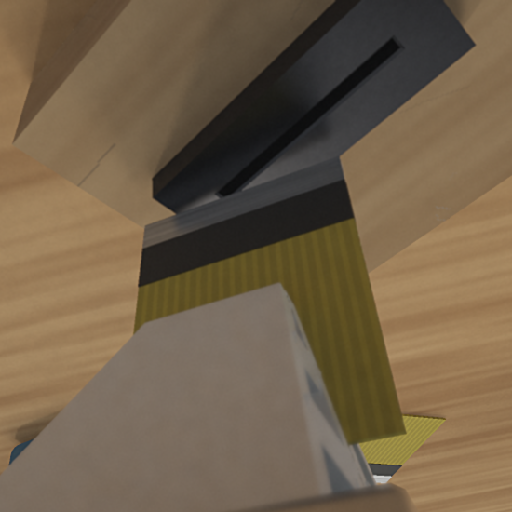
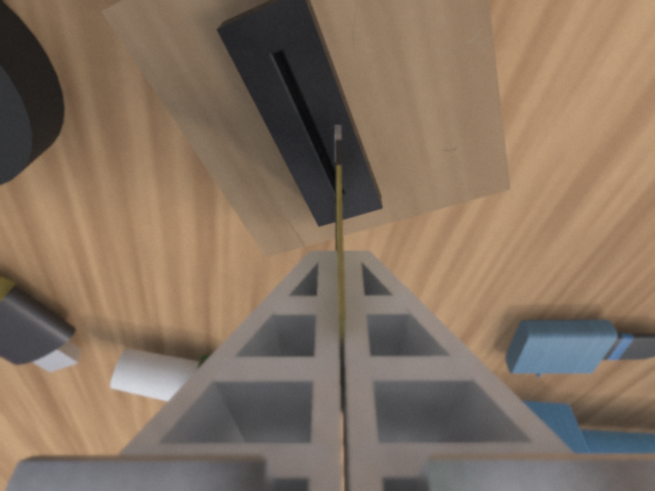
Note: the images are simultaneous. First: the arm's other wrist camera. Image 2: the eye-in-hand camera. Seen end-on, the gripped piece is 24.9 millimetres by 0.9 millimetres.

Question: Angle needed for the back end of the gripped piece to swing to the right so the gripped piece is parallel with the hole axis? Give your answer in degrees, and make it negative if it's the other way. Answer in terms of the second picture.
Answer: -1
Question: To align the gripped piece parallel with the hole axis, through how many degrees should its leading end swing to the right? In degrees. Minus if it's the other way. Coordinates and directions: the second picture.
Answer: 1
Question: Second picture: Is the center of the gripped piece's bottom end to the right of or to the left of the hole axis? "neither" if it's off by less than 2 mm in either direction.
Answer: right
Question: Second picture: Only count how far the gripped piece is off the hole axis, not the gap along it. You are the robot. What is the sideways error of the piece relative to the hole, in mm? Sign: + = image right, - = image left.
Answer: +4.7 mm
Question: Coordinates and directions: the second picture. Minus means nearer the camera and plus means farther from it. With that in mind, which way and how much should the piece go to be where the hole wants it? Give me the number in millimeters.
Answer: -9.5 mm
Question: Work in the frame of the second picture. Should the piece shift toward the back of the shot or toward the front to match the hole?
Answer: Toward the front
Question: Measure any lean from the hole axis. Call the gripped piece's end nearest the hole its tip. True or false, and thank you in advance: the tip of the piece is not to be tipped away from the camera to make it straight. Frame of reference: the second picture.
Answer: False
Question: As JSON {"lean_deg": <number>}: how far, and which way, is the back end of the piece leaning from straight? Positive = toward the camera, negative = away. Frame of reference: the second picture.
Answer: {"lean_deg": -6}
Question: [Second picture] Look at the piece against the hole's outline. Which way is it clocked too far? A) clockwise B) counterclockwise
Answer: A
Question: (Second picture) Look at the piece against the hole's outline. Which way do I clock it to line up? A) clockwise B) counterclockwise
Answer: B
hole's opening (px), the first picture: (302, 127)
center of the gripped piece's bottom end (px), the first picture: (238, 195)
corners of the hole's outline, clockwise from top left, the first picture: (217, 194), (393, 39), (401, 48), (226, 200)
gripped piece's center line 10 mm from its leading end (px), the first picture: (240, 256)
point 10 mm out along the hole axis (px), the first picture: (321, 179)
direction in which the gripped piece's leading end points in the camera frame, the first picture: [0.00, -0.73, 0.68]
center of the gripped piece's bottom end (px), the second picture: (337, 189)
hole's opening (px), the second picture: (312, 132)
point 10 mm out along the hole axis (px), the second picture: (308, 164)
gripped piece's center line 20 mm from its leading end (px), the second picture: (339, 282)
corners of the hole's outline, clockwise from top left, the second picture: (271, 54), (281, 50), (343, 193), (335, 196)
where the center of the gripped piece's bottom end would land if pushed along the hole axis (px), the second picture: (337, 184)
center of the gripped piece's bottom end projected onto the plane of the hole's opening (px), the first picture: (236, 188)
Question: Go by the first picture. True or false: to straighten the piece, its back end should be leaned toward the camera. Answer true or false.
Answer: true
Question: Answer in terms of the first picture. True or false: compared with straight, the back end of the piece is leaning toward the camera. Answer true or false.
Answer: false
